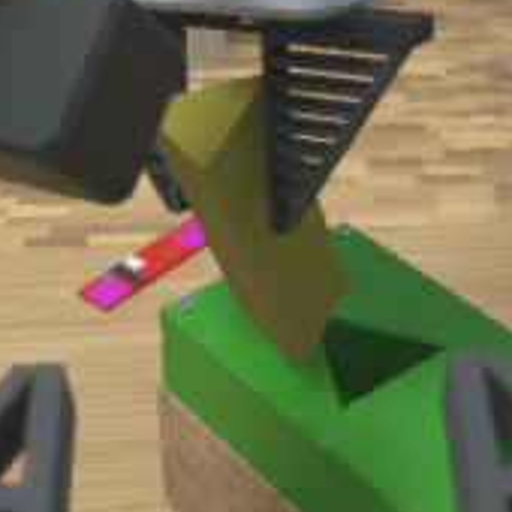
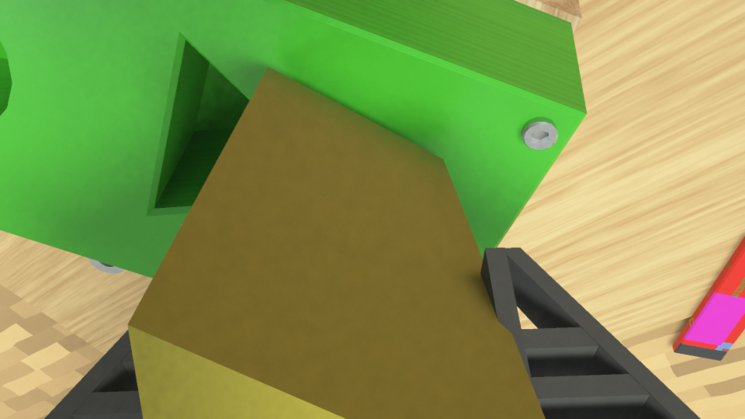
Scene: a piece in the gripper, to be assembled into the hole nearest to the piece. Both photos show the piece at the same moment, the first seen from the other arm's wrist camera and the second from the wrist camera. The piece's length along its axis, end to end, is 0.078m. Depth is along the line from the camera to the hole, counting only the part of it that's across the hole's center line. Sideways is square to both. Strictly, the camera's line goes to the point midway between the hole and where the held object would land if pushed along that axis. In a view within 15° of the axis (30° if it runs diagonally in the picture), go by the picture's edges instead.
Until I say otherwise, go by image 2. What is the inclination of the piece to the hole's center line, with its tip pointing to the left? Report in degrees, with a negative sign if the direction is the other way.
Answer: 1
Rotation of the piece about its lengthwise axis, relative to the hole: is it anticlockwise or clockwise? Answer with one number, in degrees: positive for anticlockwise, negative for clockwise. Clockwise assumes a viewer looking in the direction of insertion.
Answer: 21
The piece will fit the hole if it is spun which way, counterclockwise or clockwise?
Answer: clockwise
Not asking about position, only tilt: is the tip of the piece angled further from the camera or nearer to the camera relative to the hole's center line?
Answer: further
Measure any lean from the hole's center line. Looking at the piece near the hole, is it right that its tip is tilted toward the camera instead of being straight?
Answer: No
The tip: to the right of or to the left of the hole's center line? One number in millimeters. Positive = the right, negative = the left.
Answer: 16.7
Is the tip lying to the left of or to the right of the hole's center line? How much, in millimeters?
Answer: 16.7 mm right
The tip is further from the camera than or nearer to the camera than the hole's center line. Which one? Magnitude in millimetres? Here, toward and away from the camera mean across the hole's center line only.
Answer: 11.9 mm nearer
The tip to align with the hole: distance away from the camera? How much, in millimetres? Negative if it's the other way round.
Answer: 11.9
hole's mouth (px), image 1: (366, 353)
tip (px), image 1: (295, 321)
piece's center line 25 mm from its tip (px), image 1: (269, 263)
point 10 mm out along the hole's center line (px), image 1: (369, 324)
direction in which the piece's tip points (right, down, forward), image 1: [0.27, 0.61, 0.75]
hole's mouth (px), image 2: (228, 157)
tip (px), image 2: (331, 162)
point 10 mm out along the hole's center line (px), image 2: (212, 193)
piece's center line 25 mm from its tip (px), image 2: (327, 221)
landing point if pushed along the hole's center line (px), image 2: (337, 140)
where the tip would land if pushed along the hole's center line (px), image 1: (294, 338)
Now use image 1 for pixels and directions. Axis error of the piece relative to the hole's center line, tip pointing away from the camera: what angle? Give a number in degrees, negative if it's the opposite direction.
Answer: 14
